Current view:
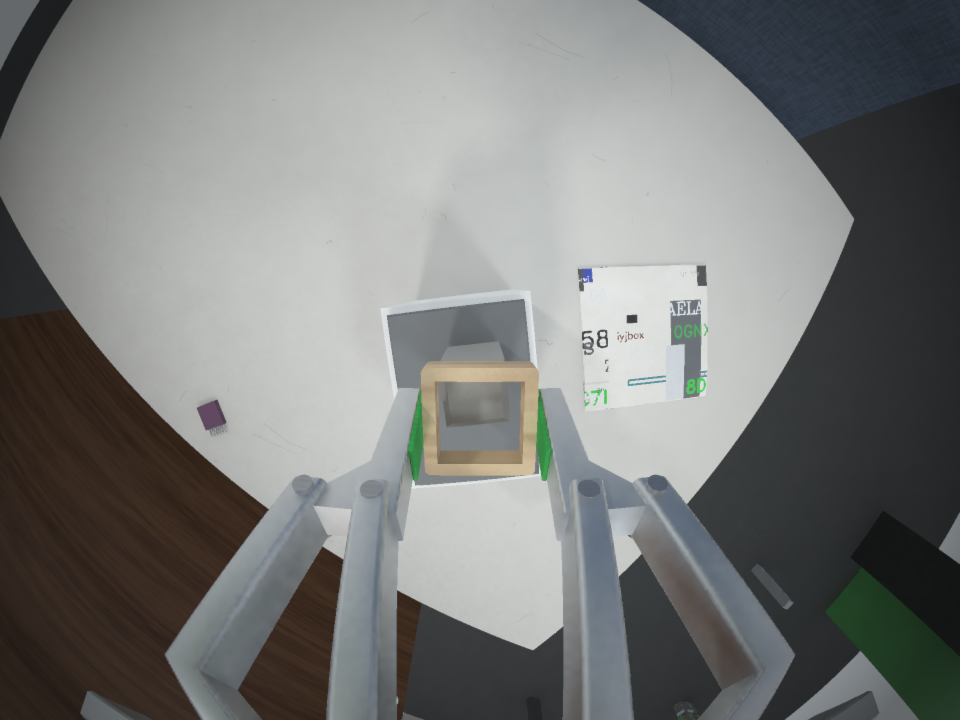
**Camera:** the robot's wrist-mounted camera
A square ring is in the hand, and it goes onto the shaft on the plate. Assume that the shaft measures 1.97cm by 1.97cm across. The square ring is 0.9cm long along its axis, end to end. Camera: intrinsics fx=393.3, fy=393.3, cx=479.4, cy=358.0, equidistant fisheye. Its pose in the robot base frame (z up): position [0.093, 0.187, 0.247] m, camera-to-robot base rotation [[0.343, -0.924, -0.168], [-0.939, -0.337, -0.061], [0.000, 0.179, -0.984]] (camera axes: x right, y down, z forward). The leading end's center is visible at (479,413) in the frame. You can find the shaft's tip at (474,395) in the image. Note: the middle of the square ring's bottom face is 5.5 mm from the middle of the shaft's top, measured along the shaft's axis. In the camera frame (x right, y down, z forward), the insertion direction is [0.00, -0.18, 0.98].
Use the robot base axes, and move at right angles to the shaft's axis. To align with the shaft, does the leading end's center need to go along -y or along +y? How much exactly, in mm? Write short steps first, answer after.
Move right ≈ -1.6 mm, along [0.32, -0.95, 0.00]
Move to the far side ≈ -3.7 mm, along [-0.95, -0.32, 0.00]
y: -1.6 × -0.95 + -3.7 × -0.32 = 2.7 mm
Answer: 2.7 mm +y
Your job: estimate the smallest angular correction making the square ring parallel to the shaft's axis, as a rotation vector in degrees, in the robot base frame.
[0, 0, 0]
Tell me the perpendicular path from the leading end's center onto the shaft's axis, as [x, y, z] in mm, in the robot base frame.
[3.0, 2.7, 0.0]
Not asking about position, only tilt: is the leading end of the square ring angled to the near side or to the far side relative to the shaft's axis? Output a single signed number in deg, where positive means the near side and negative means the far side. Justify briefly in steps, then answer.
Leading end at (479,413)
10 mm back along its center line: (479,425)
If it were straight, that would be at (479,425)
The difference has a component of 0.0 px to the near side
At about 3.61 px/mm, that's 0.0 / 3.61 = 0.0 mm
Its back end leans asin(0.0 / 10) = 0° that way
Answer: 0
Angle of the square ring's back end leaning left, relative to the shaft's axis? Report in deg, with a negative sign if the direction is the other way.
0
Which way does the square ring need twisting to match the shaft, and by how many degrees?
Counterclockwise, 6°
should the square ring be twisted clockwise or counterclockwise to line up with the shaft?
counterclockwise
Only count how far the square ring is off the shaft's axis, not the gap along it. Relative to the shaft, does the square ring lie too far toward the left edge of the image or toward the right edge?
It lies too far toward the right edge.
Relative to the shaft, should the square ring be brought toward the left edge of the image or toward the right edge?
It should be brought toward the left edge.
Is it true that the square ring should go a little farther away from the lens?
No
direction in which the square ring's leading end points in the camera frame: [0.00, -0.18, 0.98]
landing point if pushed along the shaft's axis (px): (479,407)
